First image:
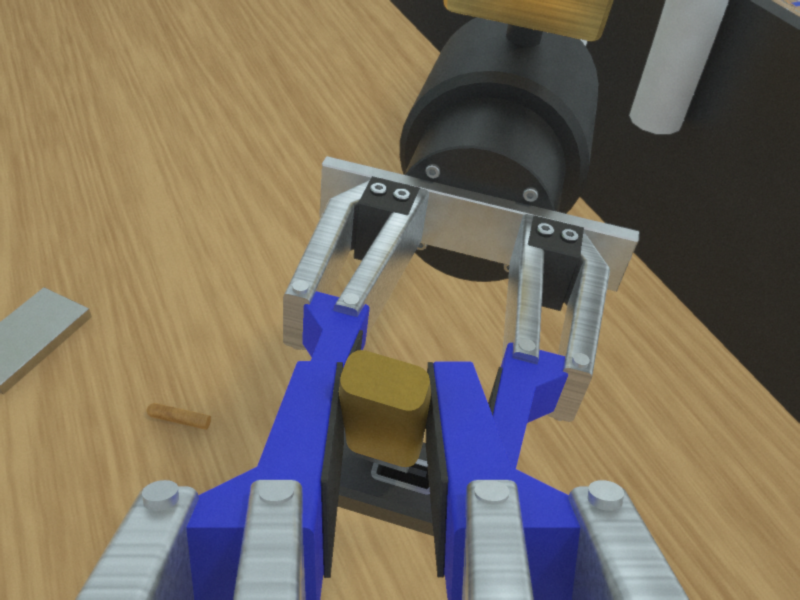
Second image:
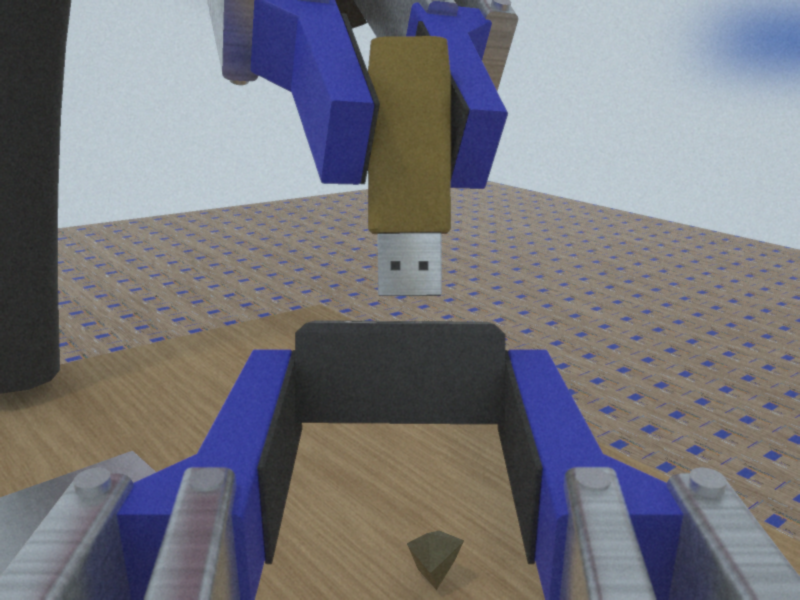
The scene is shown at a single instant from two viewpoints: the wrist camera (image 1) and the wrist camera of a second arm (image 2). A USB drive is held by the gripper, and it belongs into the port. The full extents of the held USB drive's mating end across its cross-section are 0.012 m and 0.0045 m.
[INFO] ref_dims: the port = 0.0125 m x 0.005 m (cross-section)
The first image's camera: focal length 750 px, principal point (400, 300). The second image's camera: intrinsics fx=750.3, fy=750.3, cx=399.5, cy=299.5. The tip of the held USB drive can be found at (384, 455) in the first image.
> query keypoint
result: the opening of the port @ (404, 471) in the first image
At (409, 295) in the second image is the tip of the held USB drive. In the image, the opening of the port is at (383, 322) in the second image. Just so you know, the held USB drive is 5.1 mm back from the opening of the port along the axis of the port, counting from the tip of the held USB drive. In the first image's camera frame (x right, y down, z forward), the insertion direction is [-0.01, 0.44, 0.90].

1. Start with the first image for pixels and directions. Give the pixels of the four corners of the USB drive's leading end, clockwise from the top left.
(362, 438), (413, 454), (407, 473), (355, 457)

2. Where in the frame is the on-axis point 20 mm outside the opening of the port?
(406, 448)

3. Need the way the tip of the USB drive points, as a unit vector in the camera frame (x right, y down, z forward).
[-0.02, 0.45, 0.89]

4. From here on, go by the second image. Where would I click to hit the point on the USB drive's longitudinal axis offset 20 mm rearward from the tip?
(409, 191)

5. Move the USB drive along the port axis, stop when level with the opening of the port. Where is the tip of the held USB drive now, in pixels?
(409, 322)

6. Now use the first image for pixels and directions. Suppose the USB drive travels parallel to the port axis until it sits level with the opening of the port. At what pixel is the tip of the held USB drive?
(384, 461)

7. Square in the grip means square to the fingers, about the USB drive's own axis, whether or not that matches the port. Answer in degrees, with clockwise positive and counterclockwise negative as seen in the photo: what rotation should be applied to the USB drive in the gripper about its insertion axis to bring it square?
-17°

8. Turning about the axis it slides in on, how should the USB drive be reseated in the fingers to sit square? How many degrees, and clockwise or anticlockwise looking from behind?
17 degrees anticlockwise

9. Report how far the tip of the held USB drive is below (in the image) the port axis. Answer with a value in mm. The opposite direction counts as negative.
-2.4
